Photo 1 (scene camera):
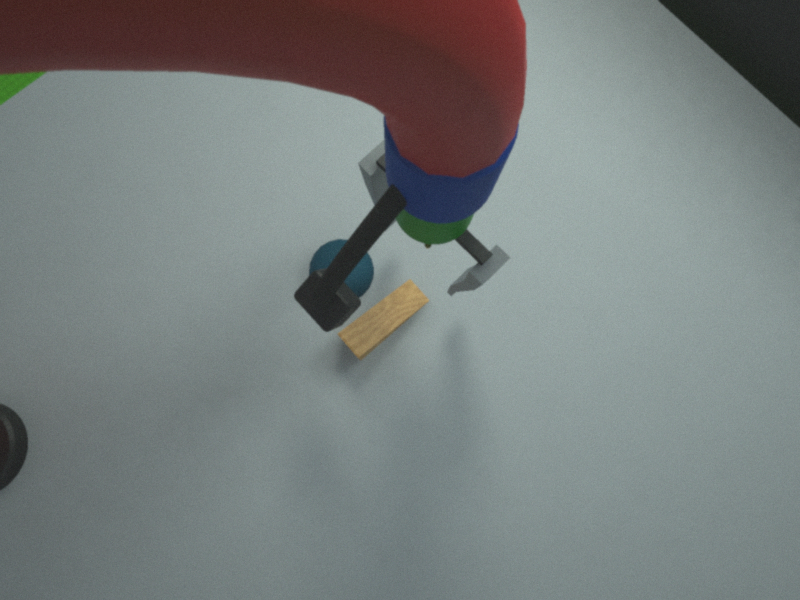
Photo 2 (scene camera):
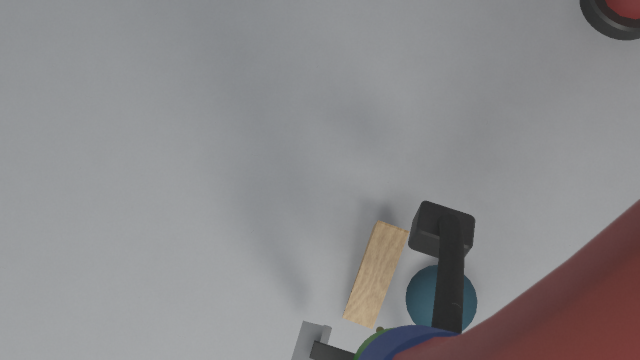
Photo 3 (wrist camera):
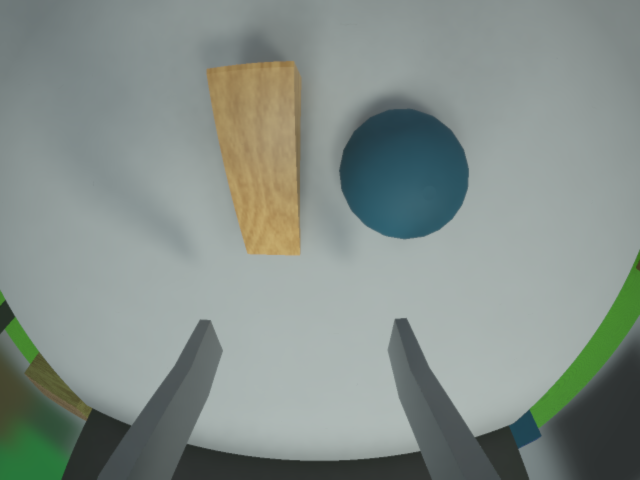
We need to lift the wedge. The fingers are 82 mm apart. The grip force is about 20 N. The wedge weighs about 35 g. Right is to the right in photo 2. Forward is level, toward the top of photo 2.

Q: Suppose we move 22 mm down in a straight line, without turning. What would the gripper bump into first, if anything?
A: Nothing
